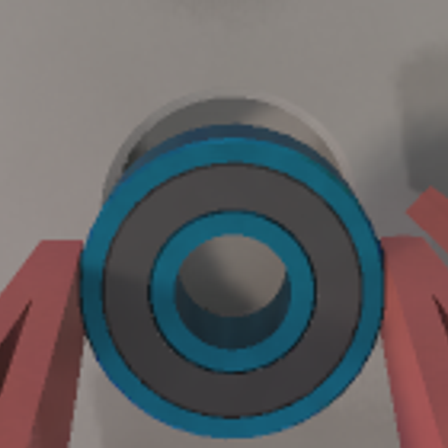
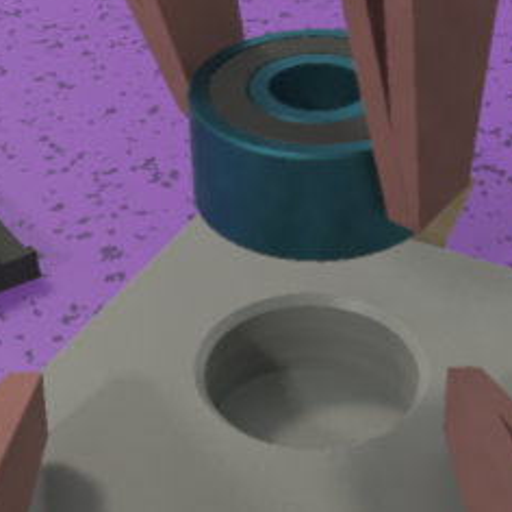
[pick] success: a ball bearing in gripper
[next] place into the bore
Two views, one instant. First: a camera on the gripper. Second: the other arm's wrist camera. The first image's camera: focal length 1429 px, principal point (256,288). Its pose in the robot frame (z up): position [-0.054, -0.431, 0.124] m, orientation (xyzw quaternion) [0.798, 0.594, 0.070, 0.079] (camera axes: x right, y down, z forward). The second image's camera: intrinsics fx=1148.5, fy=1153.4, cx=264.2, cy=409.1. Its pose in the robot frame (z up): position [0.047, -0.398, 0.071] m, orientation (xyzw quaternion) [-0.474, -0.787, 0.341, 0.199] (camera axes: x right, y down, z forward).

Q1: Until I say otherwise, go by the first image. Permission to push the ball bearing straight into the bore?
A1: Yes. It's lined up and straight, so guide it straight in.
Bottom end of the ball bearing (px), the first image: (232,265)
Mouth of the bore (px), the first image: (231,219)
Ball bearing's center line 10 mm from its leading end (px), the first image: (232,292)
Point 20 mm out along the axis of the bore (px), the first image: (231,260)
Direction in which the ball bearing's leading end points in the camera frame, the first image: [-0.02, -0.21, 0.98]
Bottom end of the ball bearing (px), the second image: (315,188)
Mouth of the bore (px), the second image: (311,365)
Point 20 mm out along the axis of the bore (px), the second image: (315,200)
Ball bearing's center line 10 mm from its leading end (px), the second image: (317,86)
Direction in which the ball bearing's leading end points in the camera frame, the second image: [0.01, 0.72, 0.69]
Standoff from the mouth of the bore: 21.3 mm
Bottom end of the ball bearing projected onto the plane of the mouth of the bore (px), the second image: (311,366)
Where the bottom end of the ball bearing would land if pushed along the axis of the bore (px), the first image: (231,220)
